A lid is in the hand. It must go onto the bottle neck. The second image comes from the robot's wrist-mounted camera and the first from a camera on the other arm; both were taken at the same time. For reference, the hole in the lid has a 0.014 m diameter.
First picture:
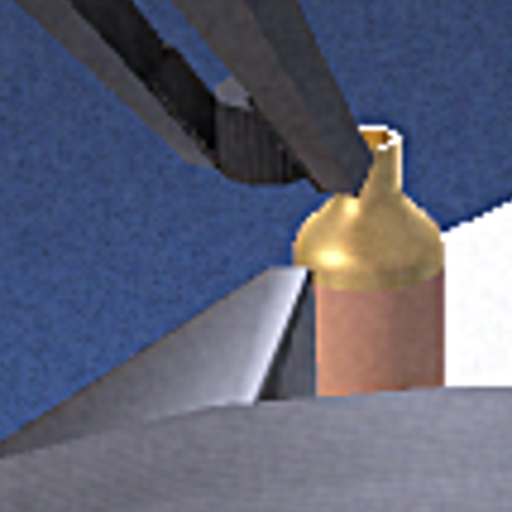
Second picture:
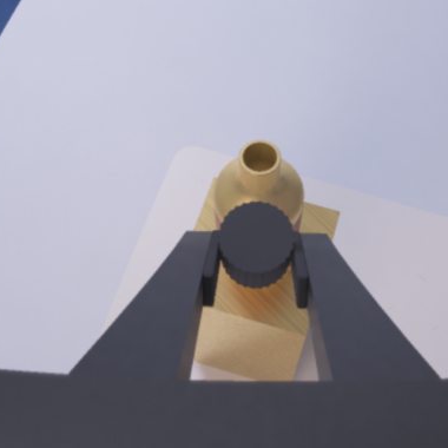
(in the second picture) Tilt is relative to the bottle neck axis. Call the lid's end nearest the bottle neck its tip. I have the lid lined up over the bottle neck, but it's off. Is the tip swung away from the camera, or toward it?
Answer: Away from the camera.

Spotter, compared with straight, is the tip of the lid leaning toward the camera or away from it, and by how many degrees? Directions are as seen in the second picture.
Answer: Away from the camera, 5°

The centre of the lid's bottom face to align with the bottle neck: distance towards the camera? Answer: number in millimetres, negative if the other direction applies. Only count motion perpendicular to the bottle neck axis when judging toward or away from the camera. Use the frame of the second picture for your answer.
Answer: -32.1
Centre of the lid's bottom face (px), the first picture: [271, 164]
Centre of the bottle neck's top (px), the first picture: [368, 137]
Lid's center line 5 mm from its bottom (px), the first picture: [269, 137]
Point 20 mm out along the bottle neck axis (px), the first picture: [368, 35]
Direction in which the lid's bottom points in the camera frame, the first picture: [0.02, 0.94, 0.34]
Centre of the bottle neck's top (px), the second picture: [259, 156]
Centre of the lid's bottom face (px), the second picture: [255, 255]
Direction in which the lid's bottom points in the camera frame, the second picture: [-0.09, 0.36, 0.93]
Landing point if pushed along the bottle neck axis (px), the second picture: [255, 262]
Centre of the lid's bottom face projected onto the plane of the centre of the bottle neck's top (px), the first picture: [271, 190]
